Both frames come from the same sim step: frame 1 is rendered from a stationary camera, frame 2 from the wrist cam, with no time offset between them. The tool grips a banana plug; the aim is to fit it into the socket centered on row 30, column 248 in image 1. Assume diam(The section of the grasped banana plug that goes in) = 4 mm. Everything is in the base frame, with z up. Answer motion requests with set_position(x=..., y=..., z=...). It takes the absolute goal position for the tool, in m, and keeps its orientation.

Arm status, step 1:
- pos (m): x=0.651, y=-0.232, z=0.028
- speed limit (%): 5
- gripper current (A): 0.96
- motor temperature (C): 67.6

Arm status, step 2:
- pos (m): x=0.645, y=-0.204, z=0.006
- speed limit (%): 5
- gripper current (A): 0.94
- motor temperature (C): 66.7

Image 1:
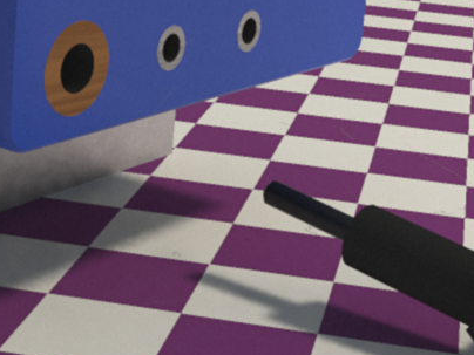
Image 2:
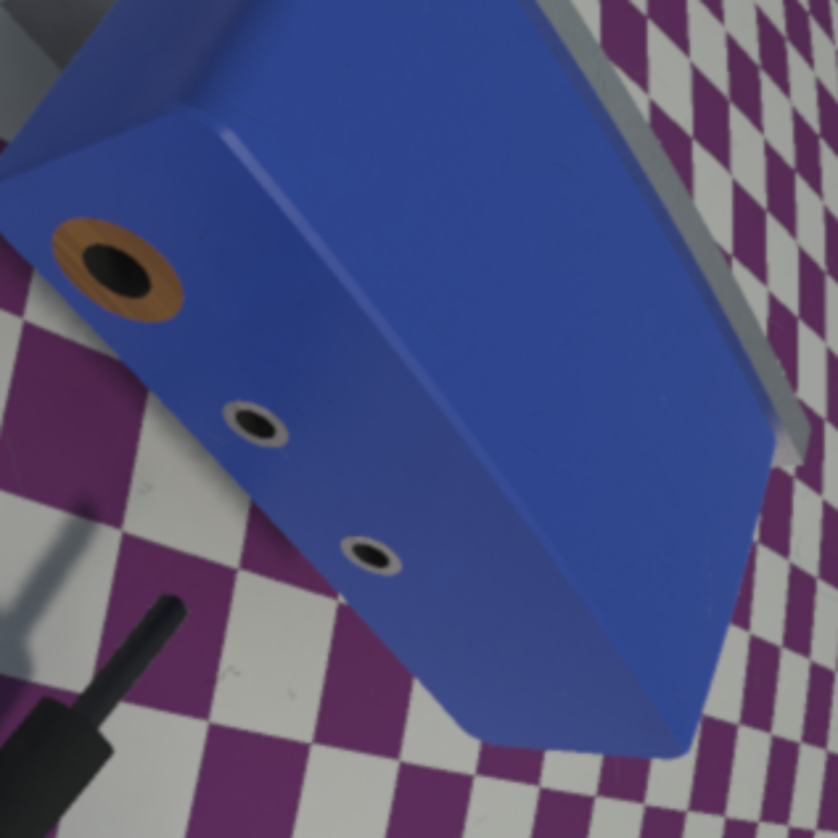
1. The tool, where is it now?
x=0.645, y=-0.204, z=0.006
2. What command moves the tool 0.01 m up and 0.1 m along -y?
set_position(x=0.645, y=-0.304, z=0.016)
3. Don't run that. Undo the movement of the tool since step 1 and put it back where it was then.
set_position(x=0.651, y=-0.232, z=0.028)
